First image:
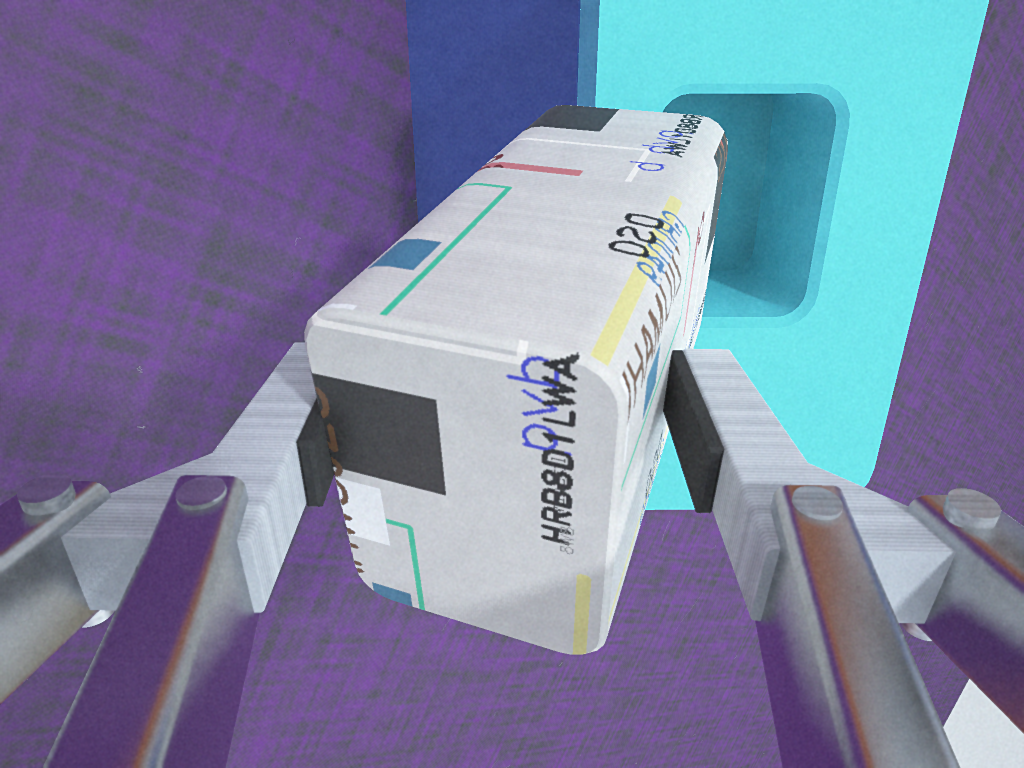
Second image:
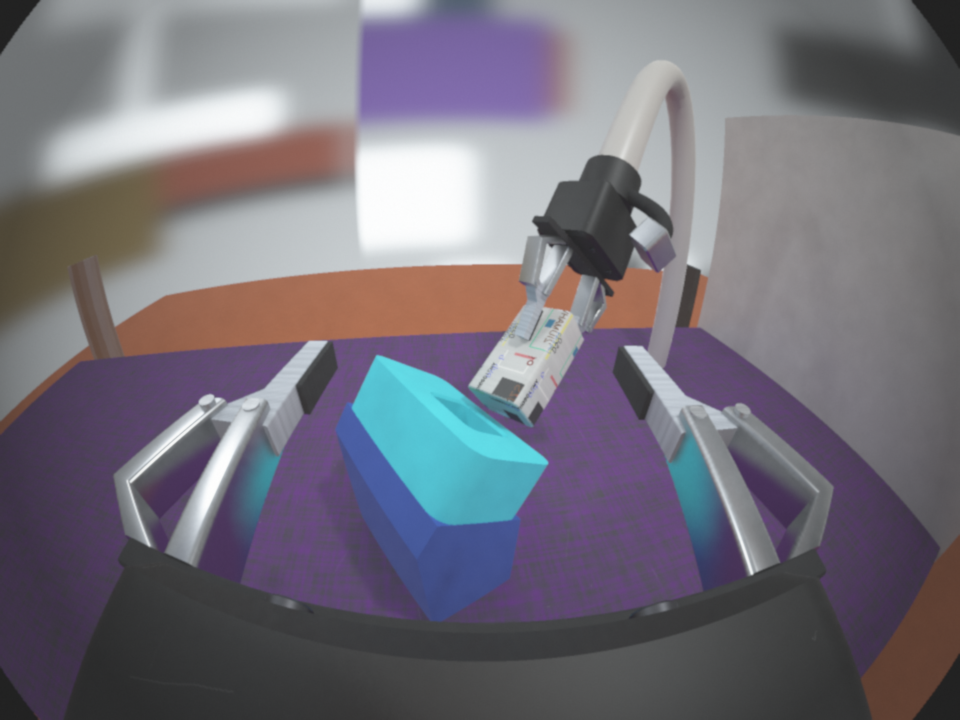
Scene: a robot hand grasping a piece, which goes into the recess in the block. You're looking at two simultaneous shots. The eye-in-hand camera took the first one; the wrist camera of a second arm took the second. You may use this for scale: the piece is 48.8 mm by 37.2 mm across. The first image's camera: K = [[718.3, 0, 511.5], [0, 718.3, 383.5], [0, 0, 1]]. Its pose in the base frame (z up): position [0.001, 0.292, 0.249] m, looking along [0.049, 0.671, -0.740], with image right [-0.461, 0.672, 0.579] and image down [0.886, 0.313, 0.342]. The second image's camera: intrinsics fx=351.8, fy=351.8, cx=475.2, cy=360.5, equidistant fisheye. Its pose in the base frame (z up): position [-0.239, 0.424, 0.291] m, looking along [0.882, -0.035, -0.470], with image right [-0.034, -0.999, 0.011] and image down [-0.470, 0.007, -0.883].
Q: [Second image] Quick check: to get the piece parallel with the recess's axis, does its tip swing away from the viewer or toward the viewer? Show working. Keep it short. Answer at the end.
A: If it were straight, the piece would be seen about 81° from end-on
It's seen about 104° from end-on
Its rear end leans 104 - 81 = 23° away from the viewer, so its tip points toward the viewer
Final answer: away

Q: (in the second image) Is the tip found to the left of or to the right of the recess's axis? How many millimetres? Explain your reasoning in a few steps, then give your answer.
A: Tip at (500, 407), recess at (468, 414)
Gap along the axis ≈ 11.3 mm
Pushed straight in, it lands at (492, 420)
Its miss has a component of 23.6 px to the right
Scale that way ≈ 1.42 px/mm
Offset = 23.6 / 1.42 = 16.6 mm
Final answer: right, 16.6 mm

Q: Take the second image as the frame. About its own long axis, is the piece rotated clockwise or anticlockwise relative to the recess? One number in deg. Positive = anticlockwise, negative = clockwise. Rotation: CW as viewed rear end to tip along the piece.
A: -1

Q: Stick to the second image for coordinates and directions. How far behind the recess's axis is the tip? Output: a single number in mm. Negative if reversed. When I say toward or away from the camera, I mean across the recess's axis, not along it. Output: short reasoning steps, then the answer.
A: The second image: tip at (500, 407), recess at (468, 414)
The first image: tip at (622, 230), recess at (738, 214)
Let g be the gap along the axis, d the offset away from the second image's camera, and s the offset to the right in the second image
s ≈ 16.7 mm
In the second image it looks 15.6 mm out along the axis: 0.98 g + 0.22 d - 0.01 s = 15.6
In the first image it looks 15.7 mm across the axis (down is positive): 0.96 d - 0.29 s = 15.7
Solving: g = 11.3 mm, d = 21.4 mm
Final answer: 21.4

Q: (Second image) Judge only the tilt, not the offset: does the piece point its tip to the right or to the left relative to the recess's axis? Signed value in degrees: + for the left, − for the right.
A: 5

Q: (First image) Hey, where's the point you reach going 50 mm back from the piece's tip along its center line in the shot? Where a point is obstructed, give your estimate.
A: (547, 358)

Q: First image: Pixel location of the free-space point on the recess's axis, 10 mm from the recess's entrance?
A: (752, 224)

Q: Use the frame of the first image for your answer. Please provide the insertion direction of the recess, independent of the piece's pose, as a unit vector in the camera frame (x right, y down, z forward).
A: [0.00, -0.42, 0.91]

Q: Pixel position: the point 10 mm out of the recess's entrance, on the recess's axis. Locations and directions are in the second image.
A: (475, 401)

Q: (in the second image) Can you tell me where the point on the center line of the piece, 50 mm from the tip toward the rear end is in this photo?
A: (534, 354)

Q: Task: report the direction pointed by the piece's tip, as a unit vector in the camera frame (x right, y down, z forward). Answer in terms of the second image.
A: [-0.55, 0.78, -0.31]

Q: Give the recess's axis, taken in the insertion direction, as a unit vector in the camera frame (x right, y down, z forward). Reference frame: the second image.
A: [-0.47, 0.88, 0.08]

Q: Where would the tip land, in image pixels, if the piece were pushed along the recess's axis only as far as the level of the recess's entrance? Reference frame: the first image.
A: (615, 218)
